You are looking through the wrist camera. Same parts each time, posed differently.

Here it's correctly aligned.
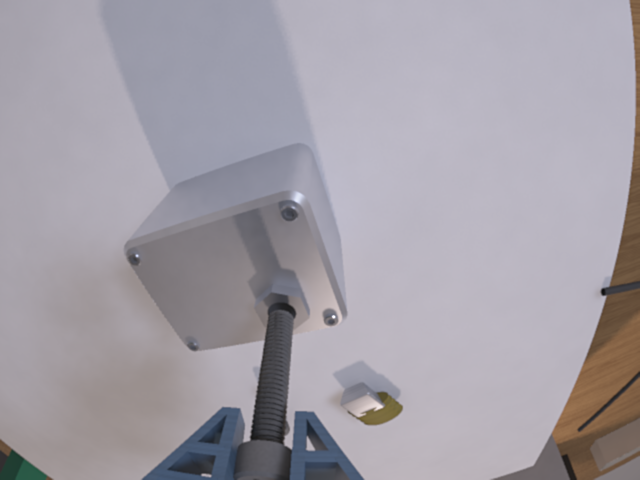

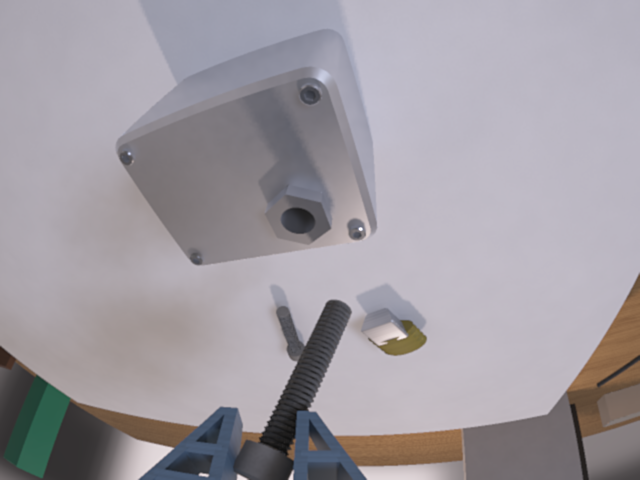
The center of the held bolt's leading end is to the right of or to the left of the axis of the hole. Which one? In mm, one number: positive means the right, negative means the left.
+13.6

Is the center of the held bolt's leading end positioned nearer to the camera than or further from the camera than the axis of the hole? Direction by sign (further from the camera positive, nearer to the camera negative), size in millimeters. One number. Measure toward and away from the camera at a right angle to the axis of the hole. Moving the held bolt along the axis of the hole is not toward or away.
+21.6
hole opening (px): [297, 221]

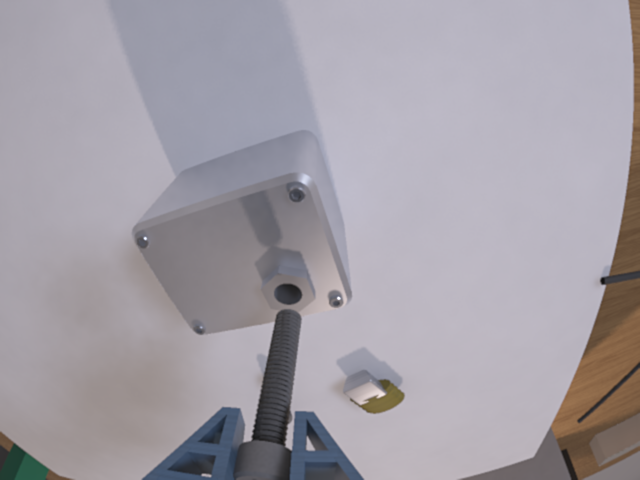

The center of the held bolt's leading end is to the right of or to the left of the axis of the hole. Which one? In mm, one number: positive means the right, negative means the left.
+1.0

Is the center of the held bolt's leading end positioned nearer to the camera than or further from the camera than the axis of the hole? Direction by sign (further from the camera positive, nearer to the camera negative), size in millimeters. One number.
+2.4
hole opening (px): [288, 294]

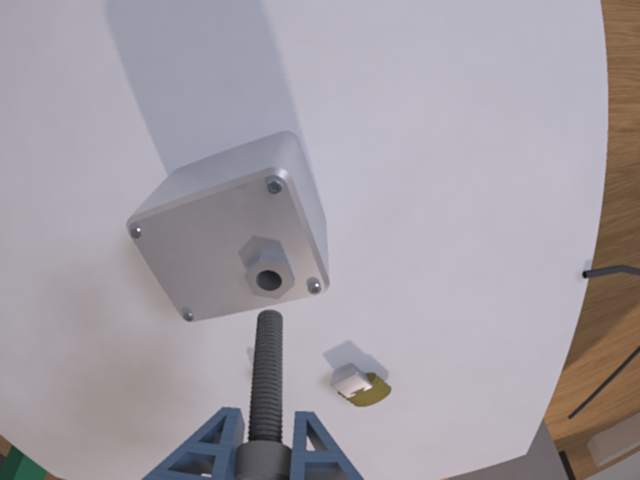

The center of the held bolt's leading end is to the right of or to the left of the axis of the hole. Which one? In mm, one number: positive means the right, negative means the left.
+2.2

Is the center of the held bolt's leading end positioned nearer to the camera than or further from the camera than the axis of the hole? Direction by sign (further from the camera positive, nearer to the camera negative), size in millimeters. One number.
+0.8
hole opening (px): [268, 280]

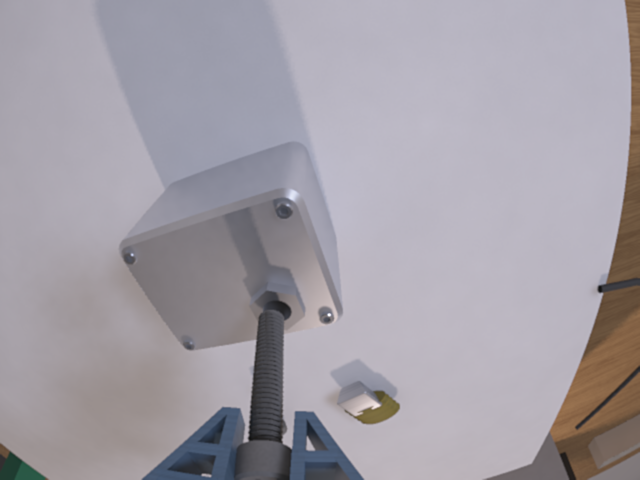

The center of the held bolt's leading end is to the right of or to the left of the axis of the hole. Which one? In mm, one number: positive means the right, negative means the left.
-1.4

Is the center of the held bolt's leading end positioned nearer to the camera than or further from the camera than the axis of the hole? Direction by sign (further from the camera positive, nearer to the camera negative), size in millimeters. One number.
+0.8
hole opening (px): [277, 311]

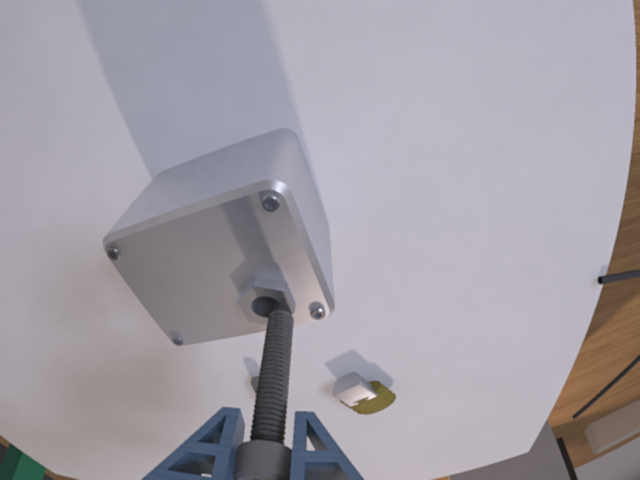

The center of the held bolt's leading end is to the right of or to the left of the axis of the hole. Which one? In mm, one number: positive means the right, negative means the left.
+4.8

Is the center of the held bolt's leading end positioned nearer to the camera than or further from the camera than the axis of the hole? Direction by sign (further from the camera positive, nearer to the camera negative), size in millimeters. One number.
+3.8
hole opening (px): [265, 307]

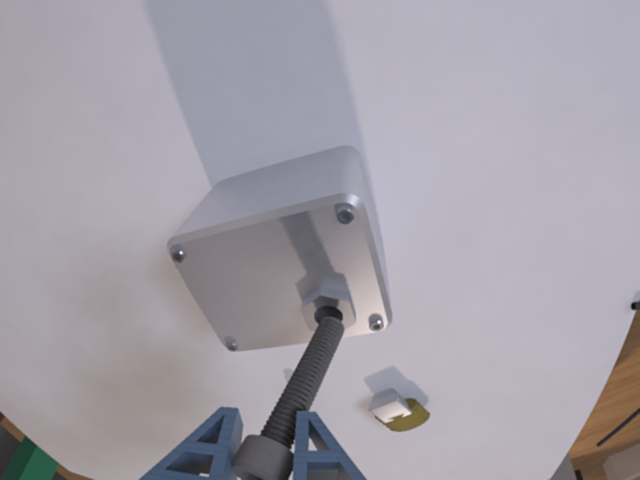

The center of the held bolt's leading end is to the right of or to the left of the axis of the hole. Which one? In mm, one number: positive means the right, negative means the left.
+1.4

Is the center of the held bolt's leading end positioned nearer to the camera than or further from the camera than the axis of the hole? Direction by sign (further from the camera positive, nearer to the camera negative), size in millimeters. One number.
+0.9
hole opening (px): [328, 316]

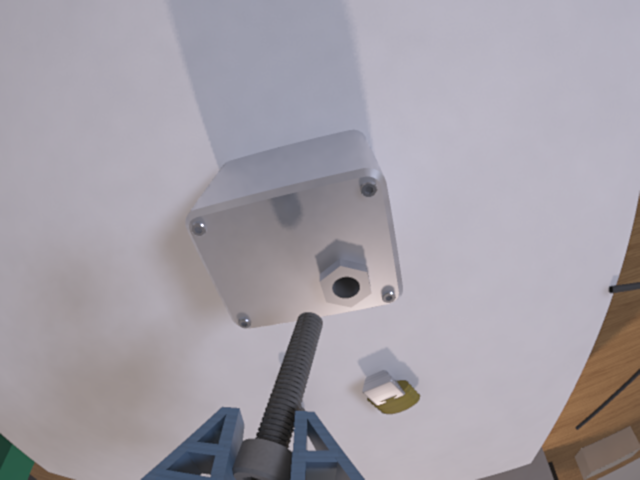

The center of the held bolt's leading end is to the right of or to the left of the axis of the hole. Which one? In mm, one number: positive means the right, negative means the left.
-11.1

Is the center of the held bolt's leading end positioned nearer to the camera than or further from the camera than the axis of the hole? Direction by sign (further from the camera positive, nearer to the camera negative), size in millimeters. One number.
+3.4
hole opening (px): [346, 287]
